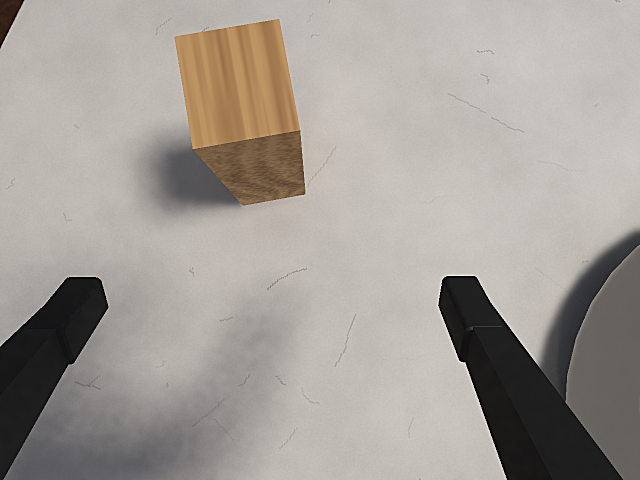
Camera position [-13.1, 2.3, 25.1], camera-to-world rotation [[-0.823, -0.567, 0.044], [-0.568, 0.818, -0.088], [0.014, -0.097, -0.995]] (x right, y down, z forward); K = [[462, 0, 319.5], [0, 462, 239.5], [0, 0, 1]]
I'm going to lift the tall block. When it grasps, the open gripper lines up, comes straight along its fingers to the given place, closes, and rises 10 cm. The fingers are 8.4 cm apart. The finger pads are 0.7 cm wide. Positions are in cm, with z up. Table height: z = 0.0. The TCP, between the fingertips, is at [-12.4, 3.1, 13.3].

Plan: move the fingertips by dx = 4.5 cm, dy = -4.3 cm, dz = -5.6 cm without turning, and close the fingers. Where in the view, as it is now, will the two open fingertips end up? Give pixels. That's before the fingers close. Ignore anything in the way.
[146, 130] and [364, 131]

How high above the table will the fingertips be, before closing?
7.7 cm

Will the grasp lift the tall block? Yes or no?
Yes

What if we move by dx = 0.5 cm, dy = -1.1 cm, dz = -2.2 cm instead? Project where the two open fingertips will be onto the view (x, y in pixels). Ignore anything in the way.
[149, 252] and [426, 251]

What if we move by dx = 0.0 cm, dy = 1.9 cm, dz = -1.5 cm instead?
[89, 346] and [389, 345]

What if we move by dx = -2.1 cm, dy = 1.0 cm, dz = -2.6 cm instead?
[180, 357] and [456, 355]

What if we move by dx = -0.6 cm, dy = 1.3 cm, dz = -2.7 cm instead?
[135, 337] and [410, 336]

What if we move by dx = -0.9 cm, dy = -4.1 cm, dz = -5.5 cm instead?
[256, 214] and [478, 213]

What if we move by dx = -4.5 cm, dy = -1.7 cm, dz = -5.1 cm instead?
[298, 323] and [530, 322]

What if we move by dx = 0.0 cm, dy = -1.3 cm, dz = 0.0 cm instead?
[138, 248] and [468, 248]
